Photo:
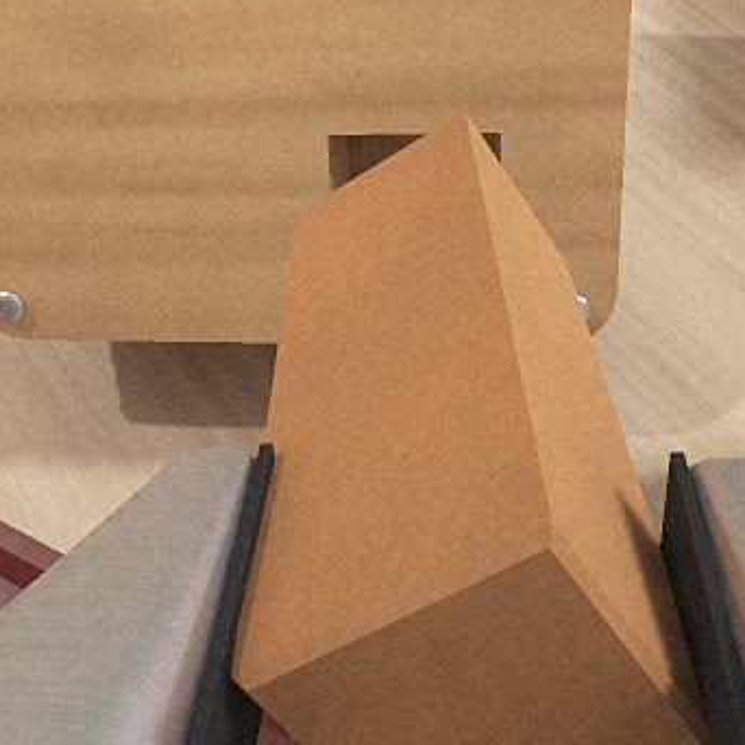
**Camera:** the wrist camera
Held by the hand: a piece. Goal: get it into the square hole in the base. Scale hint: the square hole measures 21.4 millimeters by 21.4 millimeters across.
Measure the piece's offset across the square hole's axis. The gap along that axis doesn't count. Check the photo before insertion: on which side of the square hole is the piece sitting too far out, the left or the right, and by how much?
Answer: The right, 2.3 mm

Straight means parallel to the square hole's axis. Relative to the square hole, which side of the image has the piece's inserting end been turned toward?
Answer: Left

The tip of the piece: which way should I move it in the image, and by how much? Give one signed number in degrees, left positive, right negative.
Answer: -5°

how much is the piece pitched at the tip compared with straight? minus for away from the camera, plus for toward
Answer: +5°

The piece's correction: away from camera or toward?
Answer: Away from the camera.

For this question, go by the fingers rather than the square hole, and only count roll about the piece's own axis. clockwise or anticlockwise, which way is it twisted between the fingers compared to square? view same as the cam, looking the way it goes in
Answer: anticlockwise

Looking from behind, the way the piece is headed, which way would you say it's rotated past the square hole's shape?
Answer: Counterclockwise.

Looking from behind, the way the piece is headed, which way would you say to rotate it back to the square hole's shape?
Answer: Clockwise.
